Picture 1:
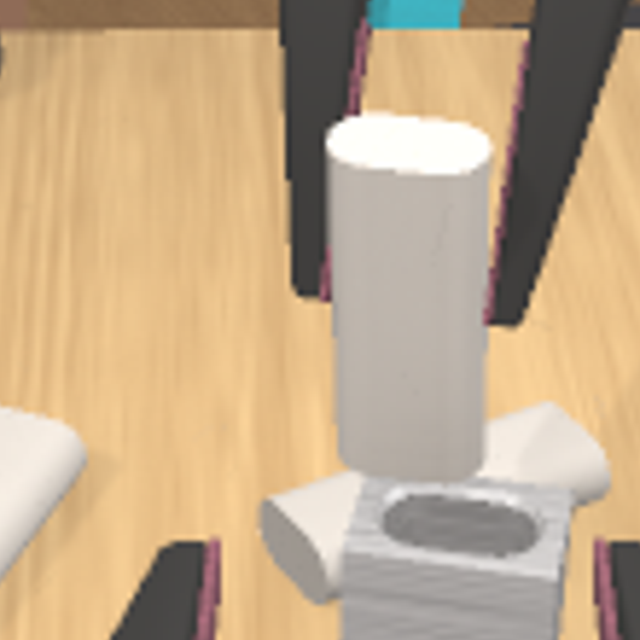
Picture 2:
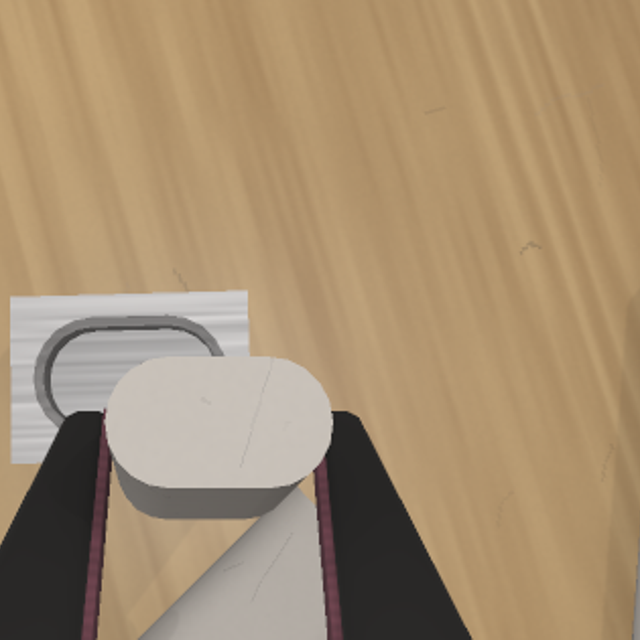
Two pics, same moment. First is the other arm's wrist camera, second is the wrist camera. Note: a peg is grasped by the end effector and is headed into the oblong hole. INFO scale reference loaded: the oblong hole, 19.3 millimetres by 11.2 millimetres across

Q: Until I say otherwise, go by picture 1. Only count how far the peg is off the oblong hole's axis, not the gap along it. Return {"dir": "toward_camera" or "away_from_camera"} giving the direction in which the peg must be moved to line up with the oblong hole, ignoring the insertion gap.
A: {"dir": "toward_camera"}

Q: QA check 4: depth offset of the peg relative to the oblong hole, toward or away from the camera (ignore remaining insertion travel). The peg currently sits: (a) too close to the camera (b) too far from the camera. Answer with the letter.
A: b

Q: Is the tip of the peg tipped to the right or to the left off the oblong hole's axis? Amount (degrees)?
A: 2 degrees right

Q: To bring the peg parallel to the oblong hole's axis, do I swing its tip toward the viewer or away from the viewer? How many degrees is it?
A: 5 degrees toward

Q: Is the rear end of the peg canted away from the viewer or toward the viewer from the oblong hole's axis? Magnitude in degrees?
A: 5 degrees toward

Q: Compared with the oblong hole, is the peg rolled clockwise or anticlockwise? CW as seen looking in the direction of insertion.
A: Clockwise

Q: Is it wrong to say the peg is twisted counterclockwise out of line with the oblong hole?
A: Yes
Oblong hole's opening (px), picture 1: [460, 519]
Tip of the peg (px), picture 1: [411, 451]
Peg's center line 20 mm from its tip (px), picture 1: [410, 329]
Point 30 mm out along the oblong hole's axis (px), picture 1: [473, 317]
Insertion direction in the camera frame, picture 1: [-0.04, 0.88, 0.48]
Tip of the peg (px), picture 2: [205, 467]
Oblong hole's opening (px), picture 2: [130, 376]
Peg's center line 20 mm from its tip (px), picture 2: [210, 451]
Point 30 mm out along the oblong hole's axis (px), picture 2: [117, 367]
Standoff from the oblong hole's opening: 1.9 mm
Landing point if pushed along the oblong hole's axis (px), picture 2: [205, 467]
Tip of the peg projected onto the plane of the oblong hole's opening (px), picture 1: [410, 463]

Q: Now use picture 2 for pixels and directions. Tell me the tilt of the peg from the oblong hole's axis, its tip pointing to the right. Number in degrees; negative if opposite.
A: -1
